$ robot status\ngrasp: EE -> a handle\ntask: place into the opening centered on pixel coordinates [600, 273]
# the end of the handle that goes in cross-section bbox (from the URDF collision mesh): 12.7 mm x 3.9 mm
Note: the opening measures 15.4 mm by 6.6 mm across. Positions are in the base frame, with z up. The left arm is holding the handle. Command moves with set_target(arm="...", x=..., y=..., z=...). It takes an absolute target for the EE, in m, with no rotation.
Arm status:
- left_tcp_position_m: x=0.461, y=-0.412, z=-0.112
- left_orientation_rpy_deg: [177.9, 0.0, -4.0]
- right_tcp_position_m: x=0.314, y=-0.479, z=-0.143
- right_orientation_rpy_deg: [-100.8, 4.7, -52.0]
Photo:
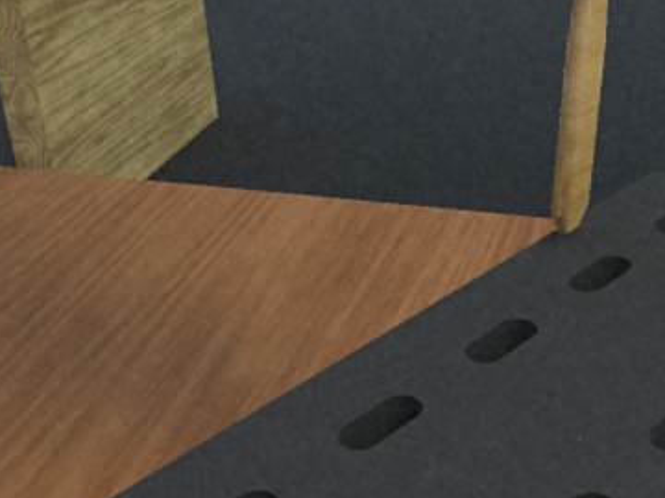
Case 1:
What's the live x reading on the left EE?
0.461
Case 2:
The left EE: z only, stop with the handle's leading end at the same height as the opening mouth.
set_target(arm="left", x=0.461, y=-0.412, z=-0.114)
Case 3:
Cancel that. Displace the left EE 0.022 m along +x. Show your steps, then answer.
Now at x=0.461, y=-0.412, z=-0.112
Move by x=0.022, y=0.000, z=0.000
x: 0.461 + 0.022 = 0.483
y: -0.412 + 0.000 = -0.412
z: -0.112 + 0.000 = -0.112
Final answer: set_target(arm="left", x=0.483, y=-0.412, z=-0.112)
